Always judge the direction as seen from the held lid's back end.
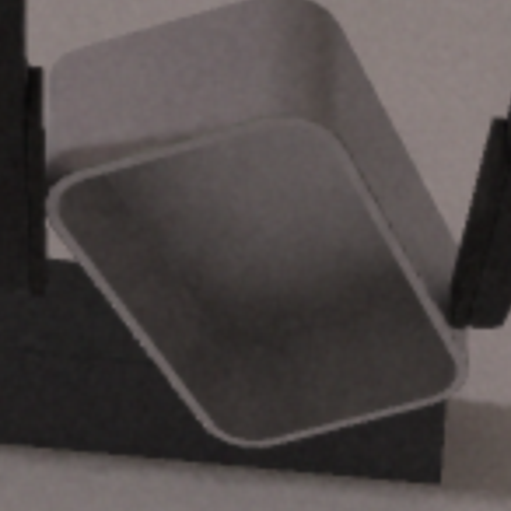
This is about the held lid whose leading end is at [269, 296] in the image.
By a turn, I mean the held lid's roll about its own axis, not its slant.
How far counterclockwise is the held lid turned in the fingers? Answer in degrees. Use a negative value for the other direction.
-29
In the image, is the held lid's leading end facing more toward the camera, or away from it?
toward
